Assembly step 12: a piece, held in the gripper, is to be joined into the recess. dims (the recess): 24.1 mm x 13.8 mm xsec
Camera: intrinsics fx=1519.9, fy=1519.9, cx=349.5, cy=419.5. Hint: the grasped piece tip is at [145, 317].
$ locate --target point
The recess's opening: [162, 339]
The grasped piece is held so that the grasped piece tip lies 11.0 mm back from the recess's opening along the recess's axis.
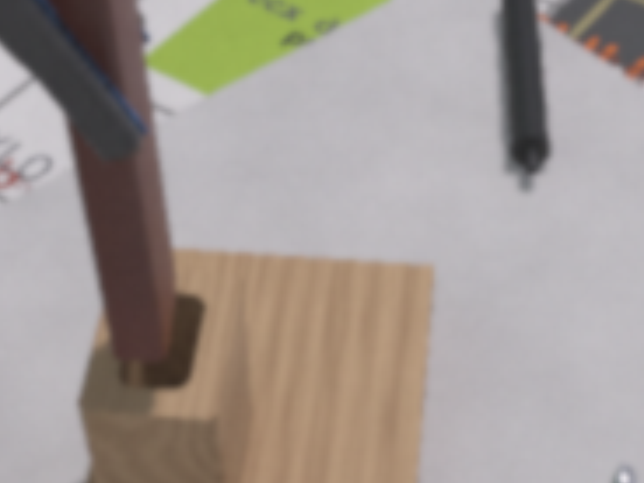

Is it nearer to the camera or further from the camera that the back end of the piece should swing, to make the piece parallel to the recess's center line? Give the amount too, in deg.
Further, 1 deg

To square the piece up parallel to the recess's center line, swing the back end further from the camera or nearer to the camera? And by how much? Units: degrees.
Further, 1 deg

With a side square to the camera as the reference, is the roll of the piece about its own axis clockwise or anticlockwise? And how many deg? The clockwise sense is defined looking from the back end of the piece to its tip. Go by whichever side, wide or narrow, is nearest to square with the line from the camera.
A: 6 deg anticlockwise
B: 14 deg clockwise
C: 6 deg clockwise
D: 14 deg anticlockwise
B

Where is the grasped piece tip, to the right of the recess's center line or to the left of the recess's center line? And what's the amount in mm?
Left, 2.5 mm

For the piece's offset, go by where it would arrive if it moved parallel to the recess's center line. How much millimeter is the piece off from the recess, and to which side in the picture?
2.5 mm to the left
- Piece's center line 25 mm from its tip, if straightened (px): [129, 216]
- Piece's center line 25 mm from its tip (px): [128, 219]

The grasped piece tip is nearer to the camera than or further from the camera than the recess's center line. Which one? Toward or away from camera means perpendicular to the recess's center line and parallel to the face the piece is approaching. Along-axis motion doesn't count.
Nearer

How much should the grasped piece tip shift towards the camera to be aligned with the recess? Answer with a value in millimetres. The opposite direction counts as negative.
-4.0
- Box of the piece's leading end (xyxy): [110, 275, 178, 362]

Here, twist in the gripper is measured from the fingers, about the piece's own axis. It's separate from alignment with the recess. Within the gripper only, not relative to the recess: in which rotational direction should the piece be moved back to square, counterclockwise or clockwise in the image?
Counterclockwise

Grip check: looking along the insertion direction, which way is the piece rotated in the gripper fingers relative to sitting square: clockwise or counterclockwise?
Clockwise
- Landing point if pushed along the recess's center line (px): [151, 357]
